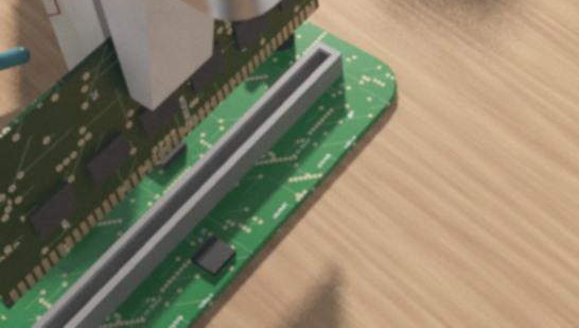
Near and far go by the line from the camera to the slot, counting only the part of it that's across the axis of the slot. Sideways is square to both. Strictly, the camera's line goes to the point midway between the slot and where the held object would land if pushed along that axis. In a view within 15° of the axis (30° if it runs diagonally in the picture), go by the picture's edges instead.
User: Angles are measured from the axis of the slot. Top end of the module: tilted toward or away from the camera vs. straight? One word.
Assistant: away
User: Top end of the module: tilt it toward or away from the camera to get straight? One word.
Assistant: toward
